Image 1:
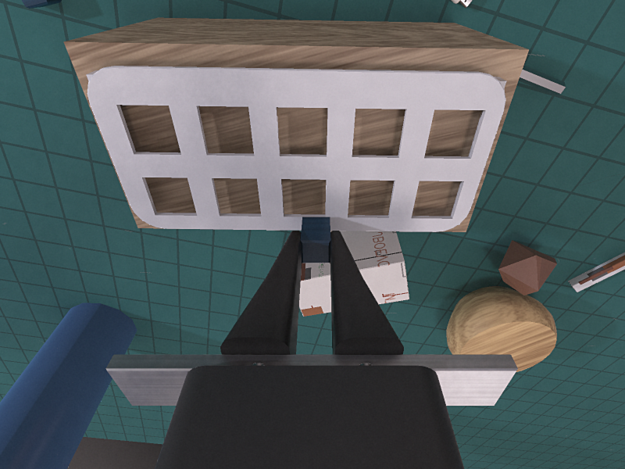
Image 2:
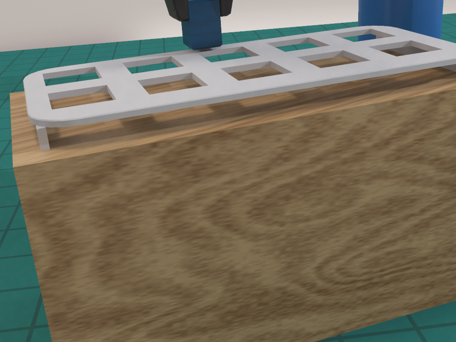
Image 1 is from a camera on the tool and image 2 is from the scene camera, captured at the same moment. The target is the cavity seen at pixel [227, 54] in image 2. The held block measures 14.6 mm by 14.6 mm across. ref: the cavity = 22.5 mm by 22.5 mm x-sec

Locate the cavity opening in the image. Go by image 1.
x=304, y=198
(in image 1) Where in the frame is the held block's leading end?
x=316, y=227
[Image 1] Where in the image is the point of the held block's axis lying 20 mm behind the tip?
x=315, y=250
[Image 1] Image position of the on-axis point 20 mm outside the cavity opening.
x=302, y=220
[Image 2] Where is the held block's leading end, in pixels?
x=202, y=46
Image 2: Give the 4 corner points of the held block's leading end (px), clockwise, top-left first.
x=185, y=45, x=211, y=41, x=219, y=46, x=193, y=50
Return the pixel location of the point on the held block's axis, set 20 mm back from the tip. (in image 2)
x=199, y=2
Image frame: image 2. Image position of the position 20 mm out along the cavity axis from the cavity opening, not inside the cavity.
x=224, y=8
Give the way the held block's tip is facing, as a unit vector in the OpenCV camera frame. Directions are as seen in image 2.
[0.06, 0.91, 0.40]
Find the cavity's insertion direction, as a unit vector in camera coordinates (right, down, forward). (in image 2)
[0.06, 0.91, 0.40]
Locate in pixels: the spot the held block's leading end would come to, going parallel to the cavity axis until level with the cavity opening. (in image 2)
x=202, y=49
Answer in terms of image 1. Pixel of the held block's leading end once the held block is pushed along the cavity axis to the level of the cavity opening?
x=316, y=225
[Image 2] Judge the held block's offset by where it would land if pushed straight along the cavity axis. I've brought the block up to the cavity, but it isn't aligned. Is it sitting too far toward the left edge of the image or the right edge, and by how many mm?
The left edge, 11 mm
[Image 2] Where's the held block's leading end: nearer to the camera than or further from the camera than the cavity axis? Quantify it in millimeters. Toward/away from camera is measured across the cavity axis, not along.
Further, 14 mm
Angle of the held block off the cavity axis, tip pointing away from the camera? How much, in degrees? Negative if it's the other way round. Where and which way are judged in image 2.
0
